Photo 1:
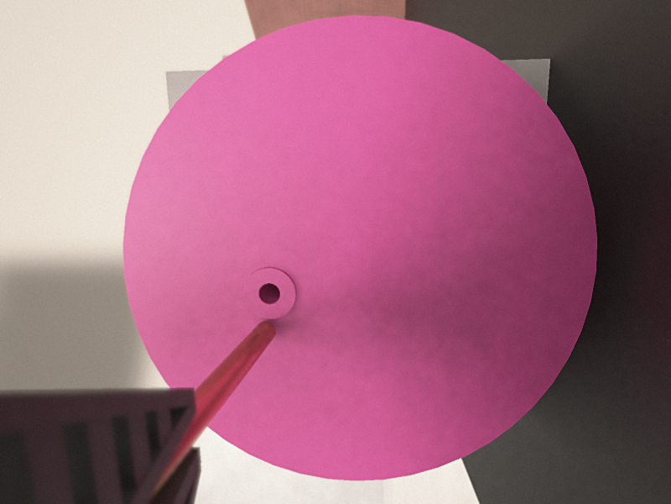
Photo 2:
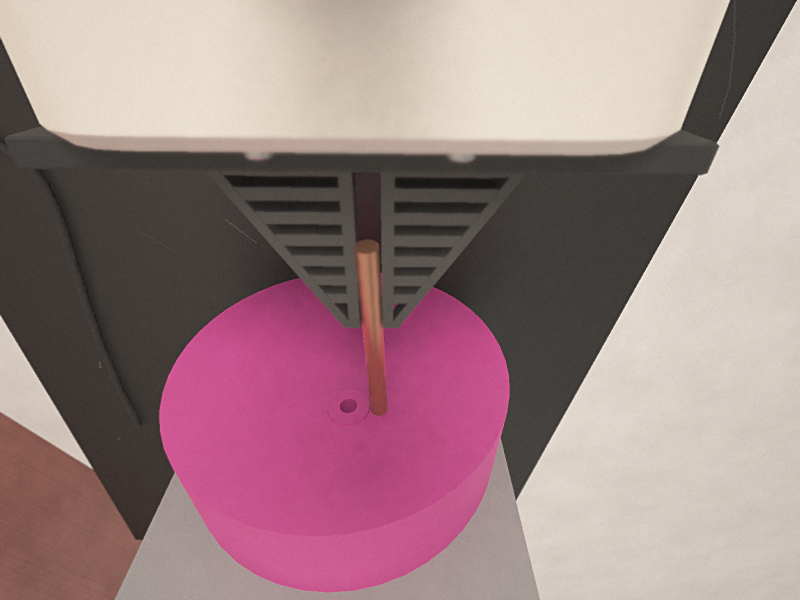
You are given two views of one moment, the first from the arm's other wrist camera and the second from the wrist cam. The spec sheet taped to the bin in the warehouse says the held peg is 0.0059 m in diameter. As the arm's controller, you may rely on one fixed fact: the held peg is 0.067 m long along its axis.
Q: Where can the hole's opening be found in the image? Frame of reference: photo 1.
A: [269, 293]

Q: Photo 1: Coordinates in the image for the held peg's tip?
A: [265, 331]

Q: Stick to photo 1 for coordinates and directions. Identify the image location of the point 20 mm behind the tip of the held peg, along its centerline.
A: [236, 365]

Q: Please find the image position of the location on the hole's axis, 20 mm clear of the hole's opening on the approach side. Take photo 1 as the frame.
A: [249, 320]

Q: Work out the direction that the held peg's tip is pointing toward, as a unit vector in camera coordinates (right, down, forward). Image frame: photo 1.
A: [0.13, -0.14, 0.98]

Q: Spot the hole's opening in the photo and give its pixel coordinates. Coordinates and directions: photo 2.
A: [348, 405]

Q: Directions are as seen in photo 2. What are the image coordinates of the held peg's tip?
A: [379, 408]

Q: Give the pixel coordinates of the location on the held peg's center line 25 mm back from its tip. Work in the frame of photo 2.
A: [375, 361]

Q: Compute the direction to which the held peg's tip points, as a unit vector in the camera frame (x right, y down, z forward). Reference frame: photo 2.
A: [0.02, 0.75, 0.66]

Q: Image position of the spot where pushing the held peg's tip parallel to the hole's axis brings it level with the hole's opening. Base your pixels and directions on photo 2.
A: [379, 409]

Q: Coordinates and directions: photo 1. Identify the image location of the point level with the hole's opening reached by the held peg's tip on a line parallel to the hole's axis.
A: [266, 330]

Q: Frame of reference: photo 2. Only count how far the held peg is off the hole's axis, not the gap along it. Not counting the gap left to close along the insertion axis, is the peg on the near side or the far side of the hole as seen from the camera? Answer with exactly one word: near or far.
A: near

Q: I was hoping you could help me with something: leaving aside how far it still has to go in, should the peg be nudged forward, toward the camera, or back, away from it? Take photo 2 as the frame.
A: back

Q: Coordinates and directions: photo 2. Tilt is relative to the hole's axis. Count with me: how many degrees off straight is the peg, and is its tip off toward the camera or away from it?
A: 5 degrees, away from the camera.

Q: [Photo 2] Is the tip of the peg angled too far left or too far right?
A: Too far right

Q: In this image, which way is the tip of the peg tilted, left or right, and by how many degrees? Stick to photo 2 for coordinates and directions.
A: Right, 2 degrees
